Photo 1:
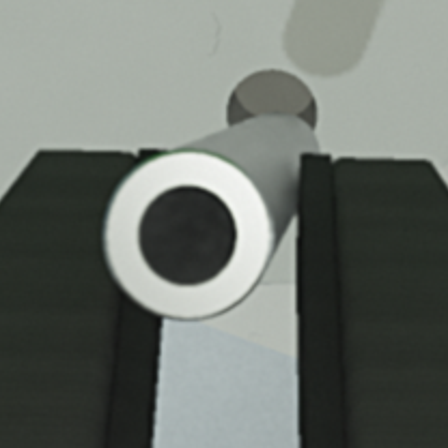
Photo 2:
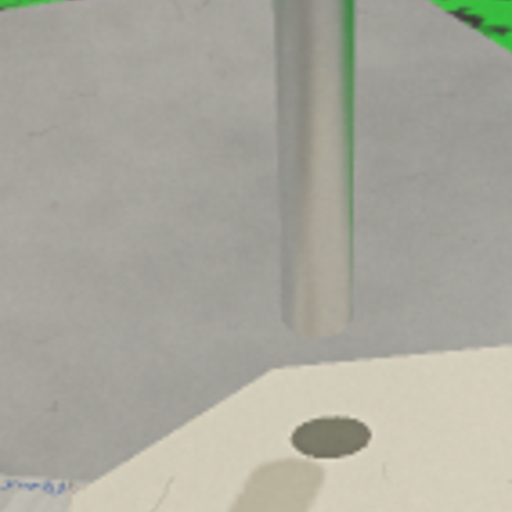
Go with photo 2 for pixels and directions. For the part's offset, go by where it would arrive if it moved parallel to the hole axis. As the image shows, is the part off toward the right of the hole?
No
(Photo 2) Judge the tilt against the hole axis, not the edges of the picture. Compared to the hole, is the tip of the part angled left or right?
Left.
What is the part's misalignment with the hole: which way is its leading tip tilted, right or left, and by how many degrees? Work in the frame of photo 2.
Left, 2 degrees
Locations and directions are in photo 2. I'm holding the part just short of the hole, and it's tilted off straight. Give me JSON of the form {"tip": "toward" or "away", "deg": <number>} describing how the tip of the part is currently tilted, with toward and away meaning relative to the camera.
{"tip": "away", "deg": 12}
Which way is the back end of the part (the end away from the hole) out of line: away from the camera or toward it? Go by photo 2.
Toward it
